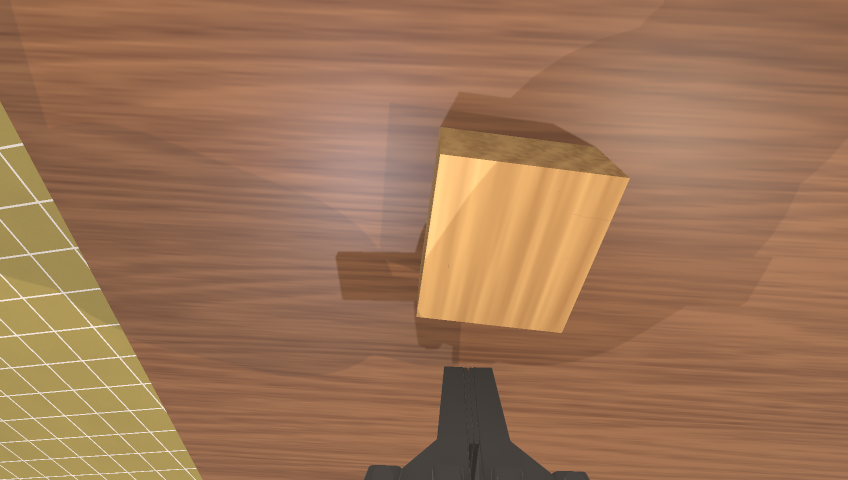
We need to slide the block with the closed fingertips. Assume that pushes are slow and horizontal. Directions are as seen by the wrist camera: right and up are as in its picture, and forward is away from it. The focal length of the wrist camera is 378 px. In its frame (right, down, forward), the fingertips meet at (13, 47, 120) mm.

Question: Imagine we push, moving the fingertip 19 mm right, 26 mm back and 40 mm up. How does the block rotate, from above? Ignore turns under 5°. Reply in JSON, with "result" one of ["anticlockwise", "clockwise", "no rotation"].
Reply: {"result": "anticlockwise"}

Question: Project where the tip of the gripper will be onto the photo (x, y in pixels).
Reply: (555, 268)

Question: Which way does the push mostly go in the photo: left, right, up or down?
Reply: up

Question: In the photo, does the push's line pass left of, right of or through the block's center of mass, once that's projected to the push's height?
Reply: Right of it
